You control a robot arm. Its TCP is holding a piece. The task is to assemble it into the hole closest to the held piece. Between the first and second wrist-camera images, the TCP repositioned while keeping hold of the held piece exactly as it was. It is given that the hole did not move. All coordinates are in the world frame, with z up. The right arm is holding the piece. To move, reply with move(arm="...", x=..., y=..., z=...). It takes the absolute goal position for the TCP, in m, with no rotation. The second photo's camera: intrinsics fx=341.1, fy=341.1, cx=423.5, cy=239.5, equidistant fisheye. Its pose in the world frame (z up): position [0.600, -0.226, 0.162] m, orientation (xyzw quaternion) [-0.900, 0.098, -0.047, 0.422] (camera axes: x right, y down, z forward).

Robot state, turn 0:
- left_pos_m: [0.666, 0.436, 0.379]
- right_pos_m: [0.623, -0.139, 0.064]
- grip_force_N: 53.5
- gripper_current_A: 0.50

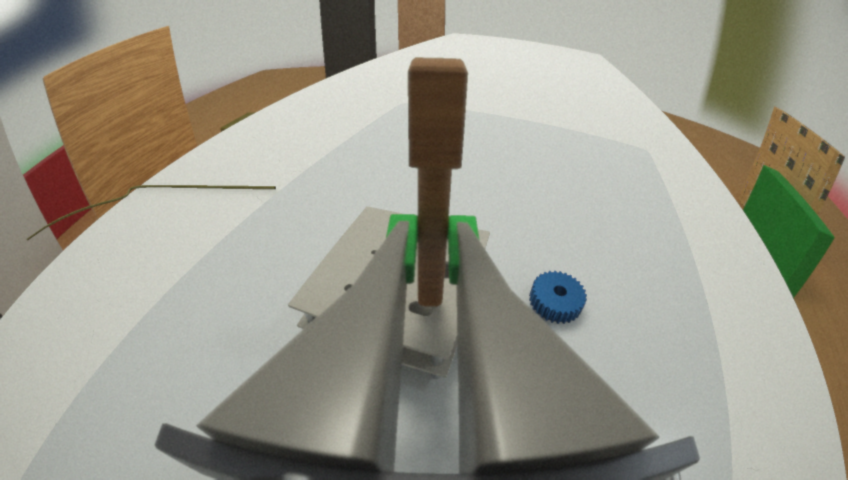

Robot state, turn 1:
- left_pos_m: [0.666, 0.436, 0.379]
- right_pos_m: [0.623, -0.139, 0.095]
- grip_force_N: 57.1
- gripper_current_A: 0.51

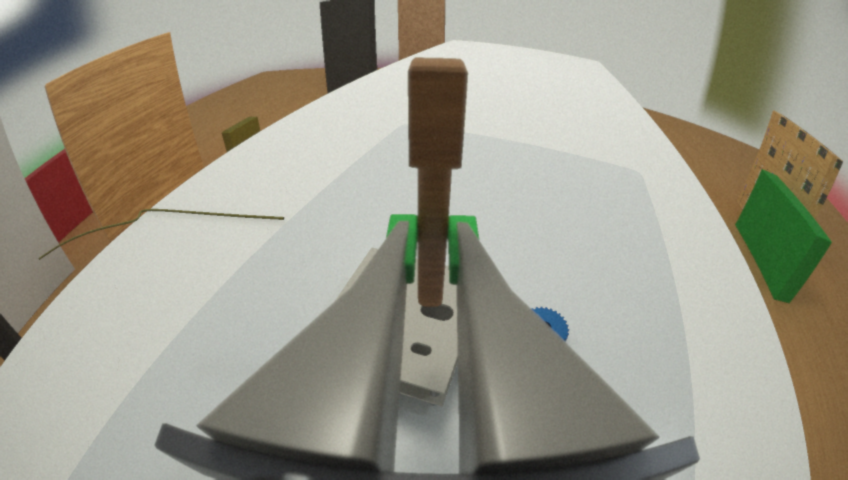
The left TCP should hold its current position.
move(arm="left", x=0.666, y=0.436, z=0.379)
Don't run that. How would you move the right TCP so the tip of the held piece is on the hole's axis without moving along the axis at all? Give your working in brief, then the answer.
Now at [0.623, -0.139, 0.095]
Move by [-0.004, -0.001, 0.000]
x: 0.623 - 0.004 = 0.619
y: -0.139 - 0.001 = -0.140
z: 0.095 + 0.000 = 0.095
Answer: move(arm="right", x=0.619, y=-0.140, z=0.095)
